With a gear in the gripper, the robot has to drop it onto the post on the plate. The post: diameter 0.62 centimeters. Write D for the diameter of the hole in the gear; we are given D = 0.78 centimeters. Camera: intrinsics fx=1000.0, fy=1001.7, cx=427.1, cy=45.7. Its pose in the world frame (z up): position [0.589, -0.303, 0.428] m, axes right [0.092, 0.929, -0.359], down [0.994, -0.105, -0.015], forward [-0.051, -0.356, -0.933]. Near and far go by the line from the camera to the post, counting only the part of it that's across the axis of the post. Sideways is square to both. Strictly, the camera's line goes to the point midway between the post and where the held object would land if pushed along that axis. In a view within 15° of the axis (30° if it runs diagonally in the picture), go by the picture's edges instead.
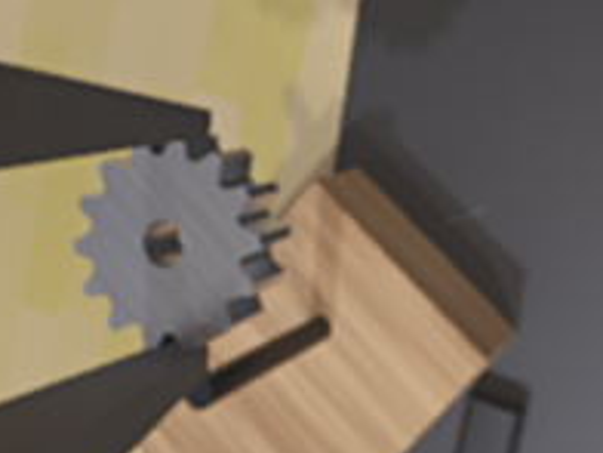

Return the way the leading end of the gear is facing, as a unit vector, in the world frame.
[0.00, -0.04, -1.00]
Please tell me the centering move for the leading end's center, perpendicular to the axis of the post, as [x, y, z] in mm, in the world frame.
[29.7, -6.9, 0.0]
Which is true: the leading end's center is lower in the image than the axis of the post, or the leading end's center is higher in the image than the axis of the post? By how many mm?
26 mm higher
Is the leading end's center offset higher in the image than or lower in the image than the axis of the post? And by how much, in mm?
26 mm higher
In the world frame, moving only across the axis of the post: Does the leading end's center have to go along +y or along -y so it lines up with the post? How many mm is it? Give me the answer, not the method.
7 mm -y
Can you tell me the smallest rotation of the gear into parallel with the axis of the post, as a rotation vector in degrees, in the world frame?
[3, 0, 0]
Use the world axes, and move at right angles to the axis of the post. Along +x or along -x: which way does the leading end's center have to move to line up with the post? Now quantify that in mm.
30 mm +x
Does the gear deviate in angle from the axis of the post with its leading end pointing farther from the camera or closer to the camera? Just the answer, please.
Farther
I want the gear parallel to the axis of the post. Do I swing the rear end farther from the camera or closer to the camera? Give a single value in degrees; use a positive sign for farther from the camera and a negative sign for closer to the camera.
2
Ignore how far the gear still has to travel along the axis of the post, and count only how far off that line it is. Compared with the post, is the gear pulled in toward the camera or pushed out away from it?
Pulled in
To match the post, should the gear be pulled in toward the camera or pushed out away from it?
Pushed out
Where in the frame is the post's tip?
[198, 394]
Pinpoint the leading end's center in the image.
[199, 233]
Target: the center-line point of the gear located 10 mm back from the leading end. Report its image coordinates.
[167, 243]
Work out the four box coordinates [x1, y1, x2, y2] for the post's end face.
[183, 377, 212, 411]
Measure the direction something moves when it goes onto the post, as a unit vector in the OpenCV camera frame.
[0.36, 0.01, 0.93]
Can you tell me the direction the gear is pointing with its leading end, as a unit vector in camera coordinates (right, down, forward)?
[0.32, 0.02, 0.95]
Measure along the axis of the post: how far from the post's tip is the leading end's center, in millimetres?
6 mm
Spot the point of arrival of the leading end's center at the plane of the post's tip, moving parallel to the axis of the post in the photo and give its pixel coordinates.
[217, 228]
